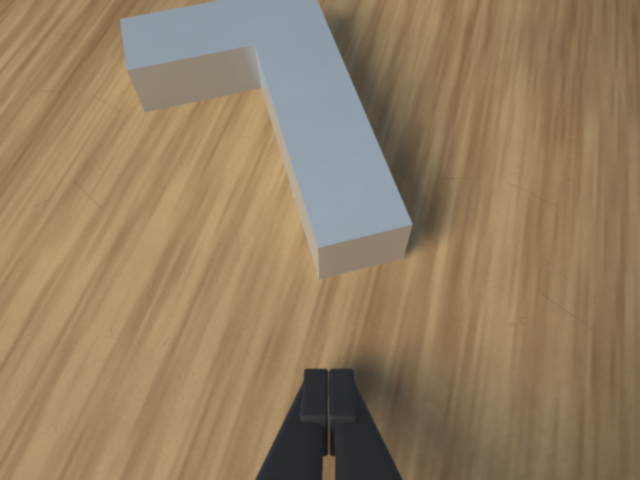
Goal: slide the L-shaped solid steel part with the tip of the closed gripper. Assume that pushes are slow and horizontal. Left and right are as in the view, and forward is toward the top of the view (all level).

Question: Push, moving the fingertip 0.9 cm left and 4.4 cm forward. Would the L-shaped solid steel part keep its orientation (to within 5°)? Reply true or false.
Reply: true

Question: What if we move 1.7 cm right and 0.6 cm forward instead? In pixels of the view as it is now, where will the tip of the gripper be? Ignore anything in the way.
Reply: (393, 363)

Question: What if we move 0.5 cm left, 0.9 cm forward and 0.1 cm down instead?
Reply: (307, 354)
